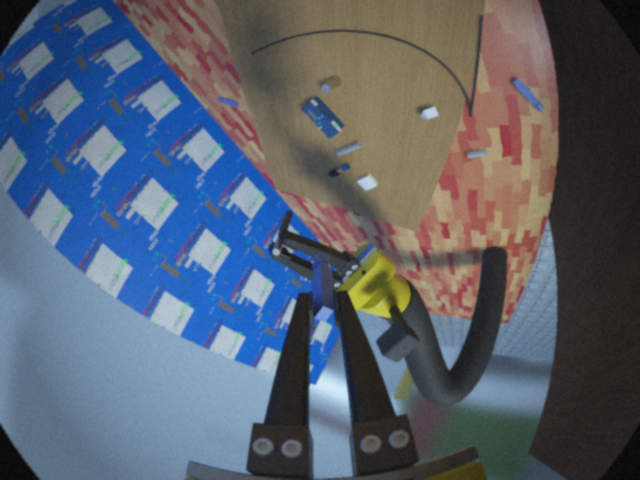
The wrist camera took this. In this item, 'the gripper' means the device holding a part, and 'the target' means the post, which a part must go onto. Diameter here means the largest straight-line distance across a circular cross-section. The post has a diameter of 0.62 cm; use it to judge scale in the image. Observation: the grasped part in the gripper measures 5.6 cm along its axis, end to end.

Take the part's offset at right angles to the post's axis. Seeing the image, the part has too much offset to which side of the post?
The right
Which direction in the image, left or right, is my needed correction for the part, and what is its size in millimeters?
Left, 32.6 mm
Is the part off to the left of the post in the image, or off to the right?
It's off to the right.
